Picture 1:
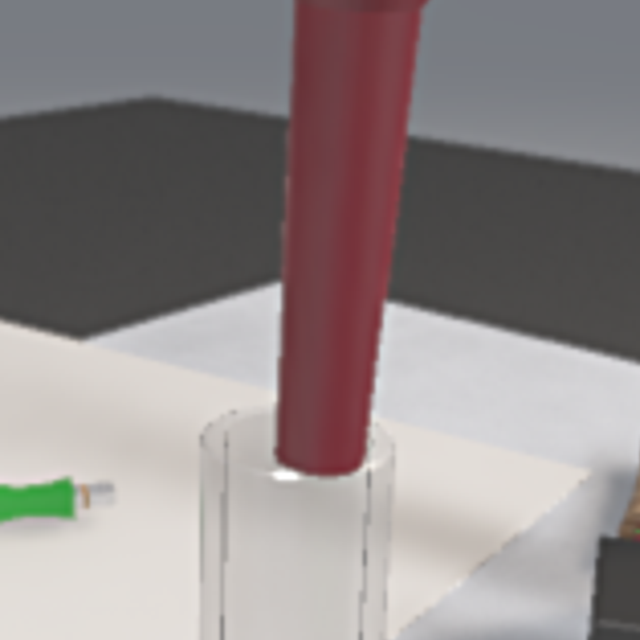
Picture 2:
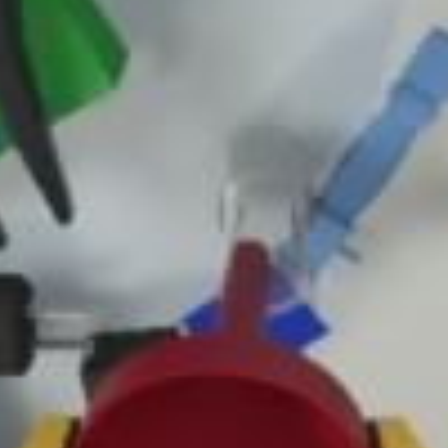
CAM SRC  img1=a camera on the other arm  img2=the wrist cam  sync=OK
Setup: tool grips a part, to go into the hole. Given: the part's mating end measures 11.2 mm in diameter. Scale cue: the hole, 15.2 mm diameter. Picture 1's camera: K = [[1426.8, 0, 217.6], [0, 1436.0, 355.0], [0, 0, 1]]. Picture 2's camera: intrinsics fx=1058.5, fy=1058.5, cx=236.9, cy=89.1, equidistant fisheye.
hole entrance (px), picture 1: [298, 436]
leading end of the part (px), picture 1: [319, 457]
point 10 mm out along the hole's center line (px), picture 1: [301, 343]
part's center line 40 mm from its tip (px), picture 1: [355, 40]
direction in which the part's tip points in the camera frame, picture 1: [-0.05, 0.93, 0.35]
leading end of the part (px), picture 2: [249, 257]
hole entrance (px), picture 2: [268, 278]
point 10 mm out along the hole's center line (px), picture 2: [268, 300]
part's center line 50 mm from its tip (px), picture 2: [233, 382]
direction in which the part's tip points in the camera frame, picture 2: [0.07, -0.31, 0.95]
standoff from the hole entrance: 0.6 mm
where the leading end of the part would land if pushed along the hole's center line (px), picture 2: [249, 255]
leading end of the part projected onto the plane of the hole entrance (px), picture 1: [319, 463]
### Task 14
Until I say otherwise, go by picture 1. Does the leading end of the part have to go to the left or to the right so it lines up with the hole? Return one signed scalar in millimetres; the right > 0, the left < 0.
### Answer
-2.2
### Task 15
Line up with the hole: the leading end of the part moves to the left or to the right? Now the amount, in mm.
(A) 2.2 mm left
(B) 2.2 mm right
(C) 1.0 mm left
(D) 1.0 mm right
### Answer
A
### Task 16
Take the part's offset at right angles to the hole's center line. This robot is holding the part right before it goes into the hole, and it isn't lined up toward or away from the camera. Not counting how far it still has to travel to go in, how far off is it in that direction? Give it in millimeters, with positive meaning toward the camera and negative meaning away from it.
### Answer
+6.8 mm
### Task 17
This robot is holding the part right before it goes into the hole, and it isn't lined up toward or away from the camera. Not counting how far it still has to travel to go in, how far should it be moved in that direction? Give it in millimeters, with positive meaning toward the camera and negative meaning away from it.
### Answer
-6.8 mm
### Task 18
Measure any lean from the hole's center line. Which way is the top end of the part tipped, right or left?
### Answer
It's tipped right.
